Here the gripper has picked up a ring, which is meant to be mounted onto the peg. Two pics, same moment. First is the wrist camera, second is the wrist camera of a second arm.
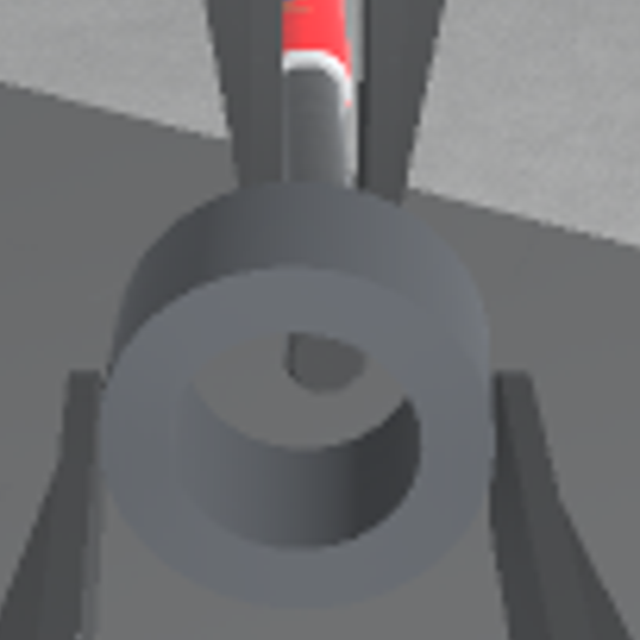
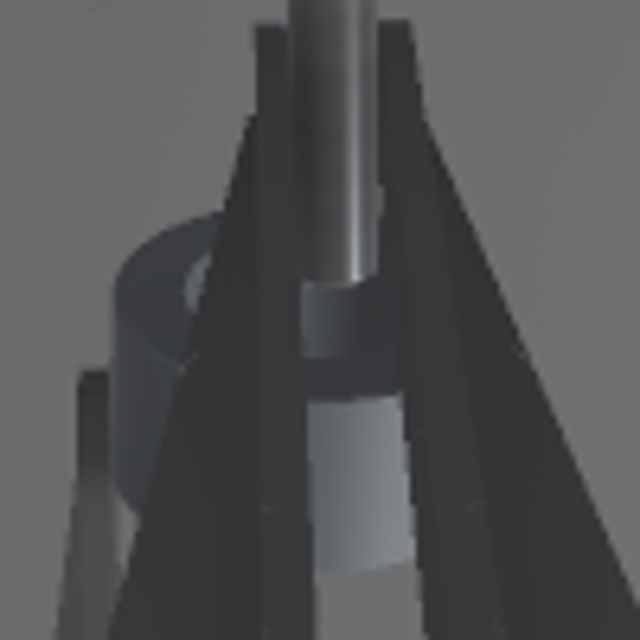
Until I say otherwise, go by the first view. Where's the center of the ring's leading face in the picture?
[301, 346]
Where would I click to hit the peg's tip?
[326, 360]
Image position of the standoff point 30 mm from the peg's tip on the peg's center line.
[345, 596]
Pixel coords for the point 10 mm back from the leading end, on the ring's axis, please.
[296, 417]
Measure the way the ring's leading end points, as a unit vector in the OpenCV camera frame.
[0.08, -0.42, 0.90]
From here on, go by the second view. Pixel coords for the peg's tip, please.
[333, 269]
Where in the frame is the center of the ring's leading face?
[307, 294]
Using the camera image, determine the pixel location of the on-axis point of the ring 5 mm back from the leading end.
[303, 357]
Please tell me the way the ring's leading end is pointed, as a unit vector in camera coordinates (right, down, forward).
[0.04, -0.93, -0.36]
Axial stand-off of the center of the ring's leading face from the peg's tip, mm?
1.0 mm
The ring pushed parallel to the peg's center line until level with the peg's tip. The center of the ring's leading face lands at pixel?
[307, 281]
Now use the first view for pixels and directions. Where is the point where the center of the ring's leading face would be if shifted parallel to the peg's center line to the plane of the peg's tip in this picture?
[300, 340]
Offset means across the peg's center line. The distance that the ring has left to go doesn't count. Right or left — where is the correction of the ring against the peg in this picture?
Right
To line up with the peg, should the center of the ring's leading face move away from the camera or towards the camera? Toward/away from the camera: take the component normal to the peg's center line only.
Away
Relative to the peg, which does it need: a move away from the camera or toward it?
away
